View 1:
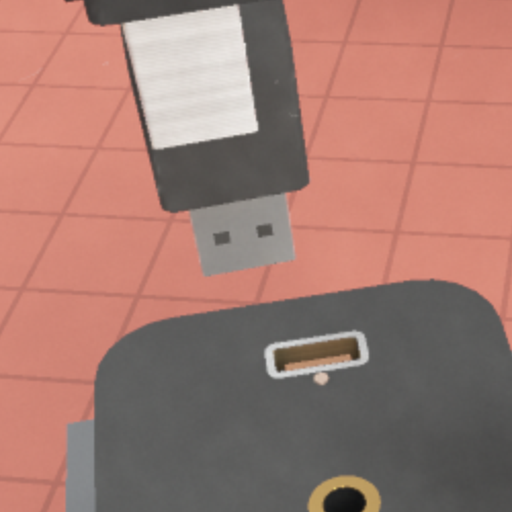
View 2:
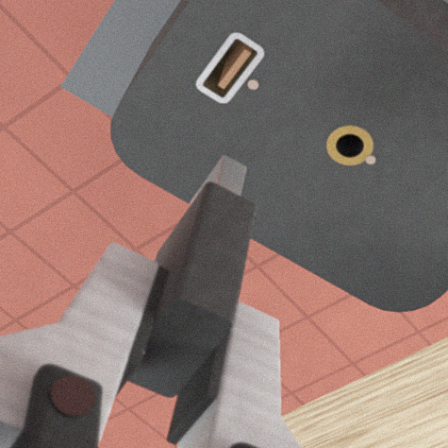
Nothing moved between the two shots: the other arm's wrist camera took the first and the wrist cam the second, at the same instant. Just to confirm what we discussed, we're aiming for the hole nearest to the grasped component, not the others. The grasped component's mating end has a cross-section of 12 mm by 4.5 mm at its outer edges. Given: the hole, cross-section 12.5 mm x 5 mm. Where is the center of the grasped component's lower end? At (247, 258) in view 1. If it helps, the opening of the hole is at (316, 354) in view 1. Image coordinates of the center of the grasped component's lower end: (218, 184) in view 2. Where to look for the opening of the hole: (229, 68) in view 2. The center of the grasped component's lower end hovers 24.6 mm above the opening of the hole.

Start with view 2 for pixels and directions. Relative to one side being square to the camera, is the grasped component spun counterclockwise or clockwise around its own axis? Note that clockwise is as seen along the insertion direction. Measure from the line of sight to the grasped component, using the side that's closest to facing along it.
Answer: clockwise
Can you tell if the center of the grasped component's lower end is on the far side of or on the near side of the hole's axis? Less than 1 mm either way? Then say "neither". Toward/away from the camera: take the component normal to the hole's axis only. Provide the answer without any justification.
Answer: far side
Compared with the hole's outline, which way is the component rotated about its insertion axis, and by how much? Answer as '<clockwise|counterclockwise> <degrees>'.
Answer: counterclockwise 3.1
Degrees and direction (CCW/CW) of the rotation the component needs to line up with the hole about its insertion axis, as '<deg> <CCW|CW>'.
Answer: 3.1 CW
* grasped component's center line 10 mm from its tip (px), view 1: (235, 195)
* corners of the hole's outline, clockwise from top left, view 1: (272, 349), (356, 336), (361, 359), (275, 373)
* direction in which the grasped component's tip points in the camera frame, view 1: [0.05, 0.68, 0.73]
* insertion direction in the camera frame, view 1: [0.05, 0.68, 0.73]
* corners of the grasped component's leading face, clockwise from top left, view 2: (223, 153), (247, 166), (212, 214), (189, 202)
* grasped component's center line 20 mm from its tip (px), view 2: (197, 263)
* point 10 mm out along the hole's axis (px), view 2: (221, 93)
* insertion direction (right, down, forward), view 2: [-0.01, -0.52, 0.85]
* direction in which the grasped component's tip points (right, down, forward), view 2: [-0.01, -0.52, 0.85]
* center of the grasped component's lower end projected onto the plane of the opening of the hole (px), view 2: (237, 112)
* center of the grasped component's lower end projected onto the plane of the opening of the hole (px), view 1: (272, 392)
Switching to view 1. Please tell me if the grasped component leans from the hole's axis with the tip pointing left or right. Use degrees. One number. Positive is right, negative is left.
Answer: 0.0
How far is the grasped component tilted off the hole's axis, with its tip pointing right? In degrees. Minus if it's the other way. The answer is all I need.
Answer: 0.0
